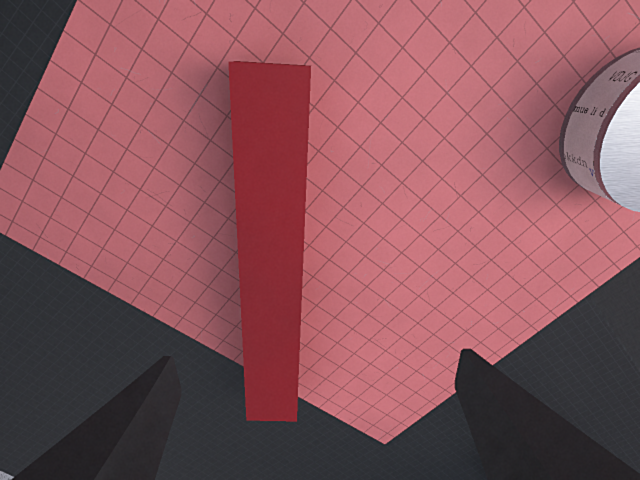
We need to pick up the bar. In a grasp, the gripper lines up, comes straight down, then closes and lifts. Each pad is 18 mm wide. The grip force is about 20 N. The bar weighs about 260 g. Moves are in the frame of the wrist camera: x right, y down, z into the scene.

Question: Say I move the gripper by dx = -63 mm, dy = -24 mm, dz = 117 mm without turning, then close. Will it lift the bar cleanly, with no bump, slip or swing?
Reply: No.

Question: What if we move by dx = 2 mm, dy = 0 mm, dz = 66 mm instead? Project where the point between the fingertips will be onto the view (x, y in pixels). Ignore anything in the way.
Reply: (321, 324)

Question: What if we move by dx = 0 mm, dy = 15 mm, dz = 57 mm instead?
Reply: (318, 359)

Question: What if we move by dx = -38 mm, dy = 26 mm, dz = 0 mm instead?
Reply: (205, 446)

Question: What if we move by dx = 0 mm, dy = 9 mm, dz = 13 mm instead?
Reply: (318, 381)

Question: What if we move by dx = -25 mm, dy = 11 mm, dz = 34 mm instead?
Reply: (259, 367)

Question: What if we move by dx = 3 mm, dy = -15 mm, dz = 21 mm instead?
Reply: (325, 313)

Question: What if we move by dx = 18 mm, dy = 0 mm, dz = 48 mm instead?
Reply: (358, 333)

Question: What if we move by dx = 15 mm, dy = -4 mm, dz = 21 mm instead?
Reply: (357, 340)
